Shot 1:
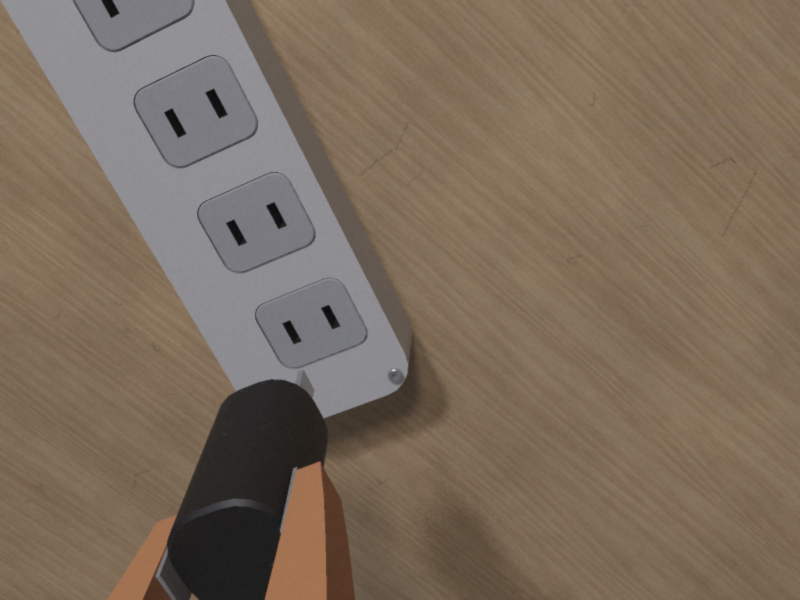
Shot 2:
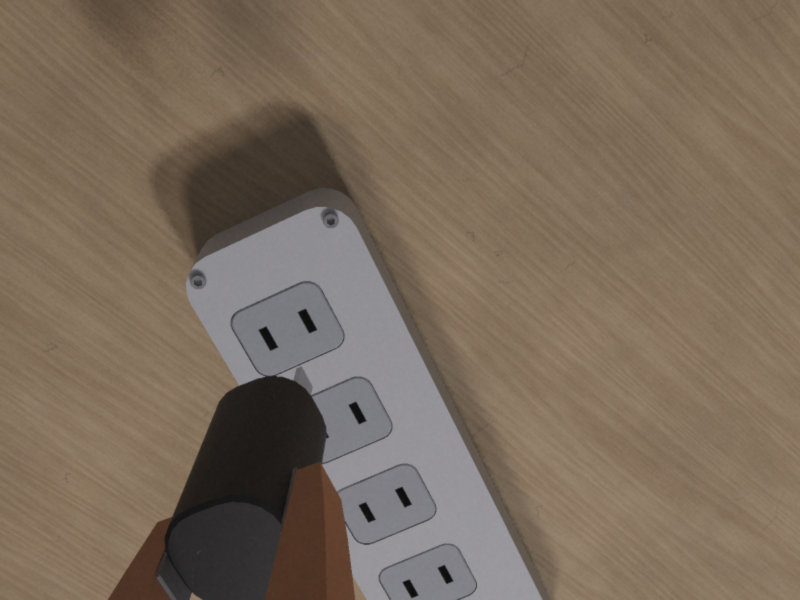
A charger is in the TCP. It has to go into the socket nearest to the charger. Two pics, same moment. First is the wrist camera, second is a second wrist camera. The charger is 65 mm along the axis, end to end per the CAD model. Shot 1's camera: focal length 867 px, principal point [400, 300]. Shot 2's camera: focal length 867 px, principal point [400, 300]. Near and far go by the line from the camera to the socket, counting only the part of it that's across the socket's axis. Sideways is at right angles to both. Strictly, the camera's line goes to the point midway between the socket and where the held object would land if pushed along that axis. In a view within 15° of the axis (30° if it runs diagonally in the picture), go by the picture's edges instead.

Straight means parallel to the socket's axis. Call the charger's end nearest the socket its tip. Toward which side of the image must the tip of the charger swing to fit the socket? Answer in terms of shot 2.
Left
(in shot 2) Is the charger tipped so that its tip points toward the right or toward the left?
Its tip points toward the right.
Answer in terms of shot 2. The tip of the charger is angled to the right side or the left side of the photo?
It is angled to the right side.
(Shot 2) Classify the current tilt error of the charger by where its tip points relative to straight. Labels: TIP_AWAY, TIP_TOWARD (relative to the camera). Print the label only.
TIP_TOWARD
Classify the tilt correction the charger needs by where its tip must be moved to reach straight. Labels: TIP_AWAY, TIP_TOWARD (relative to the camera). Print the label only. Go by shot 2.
TIP_AWAY
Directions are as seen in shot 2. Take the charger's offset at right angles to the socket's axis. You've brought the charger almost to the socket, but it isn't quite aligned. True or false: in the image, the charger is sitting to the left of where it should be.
False
